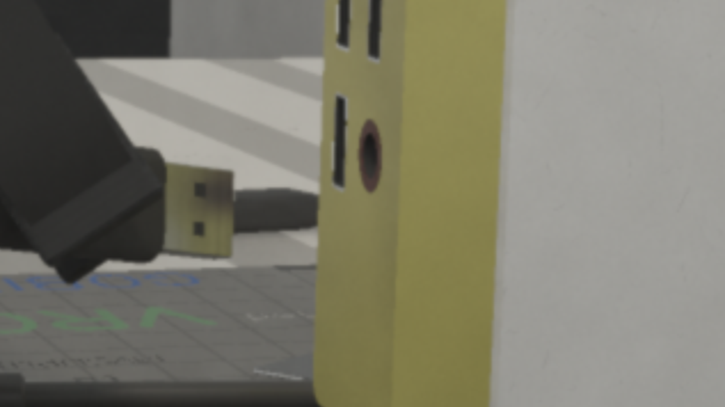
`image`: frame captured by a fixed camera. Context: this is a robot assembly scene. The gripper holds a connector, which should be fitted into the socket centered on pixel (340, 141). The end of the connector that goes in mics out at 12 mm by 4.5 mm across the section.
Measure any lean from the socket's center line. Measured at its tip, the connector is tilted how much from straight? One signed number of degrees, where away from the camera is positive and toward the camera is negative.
+19°
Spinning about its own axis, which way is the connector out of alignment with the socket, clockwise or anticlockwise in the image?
It's out anticlockwise.
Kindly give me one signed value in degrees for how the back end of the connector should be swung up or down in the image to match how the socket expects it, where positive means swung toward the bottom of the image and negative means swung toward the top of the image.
+7°
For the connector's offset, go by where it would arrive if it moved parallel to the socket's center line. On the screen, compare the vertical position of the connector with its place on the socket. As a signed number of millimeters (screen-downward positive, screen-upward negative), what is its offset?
+9.9 mm
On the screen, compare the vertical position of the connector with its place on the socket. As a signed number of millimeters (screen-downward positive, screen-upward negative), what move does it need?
-9.9 mm
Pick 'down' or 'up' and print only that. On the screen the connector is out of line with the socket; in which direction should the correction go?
up
